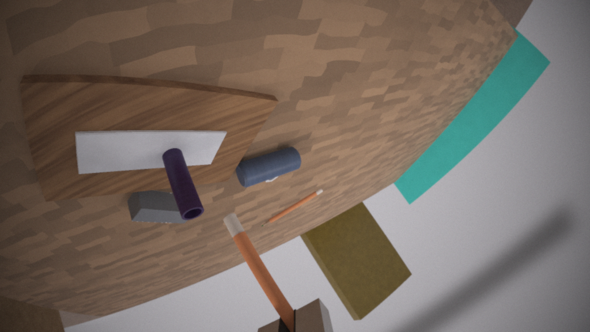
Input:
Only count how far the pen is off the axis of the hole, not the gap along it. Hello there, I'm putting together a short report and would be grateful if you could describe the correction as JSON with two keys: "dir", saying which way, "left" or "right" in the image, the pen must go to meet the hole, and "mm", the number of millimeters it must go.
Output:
{"dir": "left", "mm": 18.7}

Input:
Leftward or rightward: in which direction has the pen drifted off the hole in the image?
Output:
Rightward

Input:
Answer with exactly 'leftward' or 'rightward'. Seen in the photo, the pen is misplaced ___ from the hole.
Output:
rightward

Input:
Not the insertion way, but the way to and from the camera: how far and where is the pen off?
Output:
8.2 mm too close to the camera

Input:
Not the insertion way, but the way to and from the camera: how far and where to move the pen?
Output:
8.2 mm farther from the camera

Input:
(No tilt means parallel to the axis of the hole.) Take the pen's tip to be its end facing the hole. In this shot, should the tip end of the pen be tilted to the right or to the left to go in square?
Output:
It should be tilted to the right.
